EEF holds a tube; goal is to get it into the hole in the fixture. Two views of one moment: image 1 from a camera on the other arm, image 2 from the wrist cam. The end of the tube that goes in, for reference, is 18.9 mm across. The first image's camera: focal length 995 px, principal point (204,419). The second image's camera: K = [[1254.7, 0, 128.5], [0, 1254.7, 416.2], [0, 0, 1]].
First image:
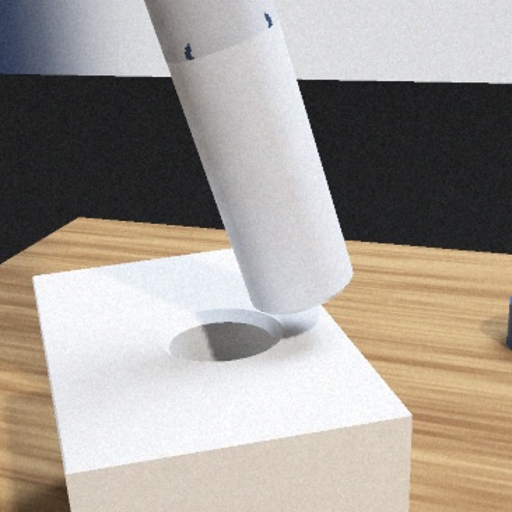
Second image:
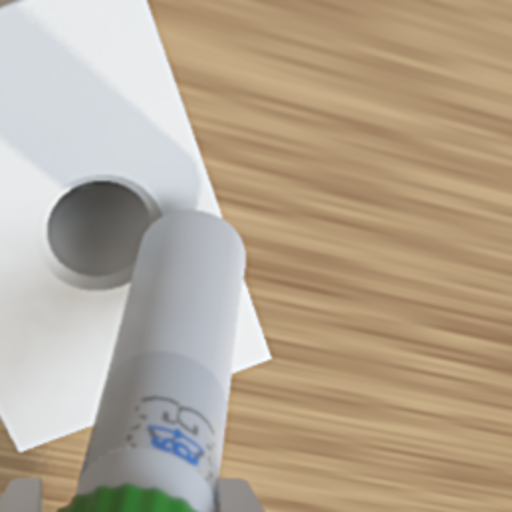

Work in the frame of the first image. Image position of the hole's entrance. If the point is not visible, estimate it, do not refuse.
(220,333)
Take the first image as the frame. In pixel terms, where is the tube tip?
(303,291)
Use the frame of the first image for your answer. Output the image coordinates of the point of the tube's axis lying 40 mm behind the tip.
(232,72)
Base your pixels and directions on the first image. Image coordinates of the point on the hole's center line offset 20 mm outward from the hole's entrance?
(213,230)
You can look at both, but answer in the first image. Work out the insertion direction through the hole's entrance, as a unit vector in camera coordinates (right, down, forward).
[0.07, 0.87, 0.49]
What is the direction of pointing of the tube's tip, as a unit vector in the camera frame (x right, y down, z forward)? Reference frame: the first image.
[0.33, 0.82, 0.46]
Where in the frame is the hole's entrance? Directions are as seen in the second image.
(100,234)
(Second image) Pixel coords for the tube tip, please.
(192,254)
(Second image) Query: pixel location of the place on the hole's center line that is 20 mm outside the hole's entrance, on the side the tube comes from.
(113,287)
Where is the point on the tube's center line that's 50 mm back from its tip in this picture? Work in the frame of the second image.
(160,422)
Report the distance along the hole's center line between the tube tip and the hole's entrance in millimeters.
9 mm
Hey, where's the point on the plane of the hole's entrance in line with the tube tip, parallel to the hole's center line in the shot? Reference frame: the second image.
(185,232)
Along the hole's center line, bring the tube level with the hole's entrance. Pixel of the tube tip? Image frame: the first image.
(304,334)
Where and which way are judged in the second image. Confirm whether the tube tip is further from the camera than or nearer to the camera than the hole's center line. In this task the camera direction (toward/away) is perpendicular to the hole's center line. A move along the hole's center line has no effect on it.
further
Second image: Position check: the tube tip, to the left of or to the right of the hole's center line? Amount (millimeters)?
right, 15 mm
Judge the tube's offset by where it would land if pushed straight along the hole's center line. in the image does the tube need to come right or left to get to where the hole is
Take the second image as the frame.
left
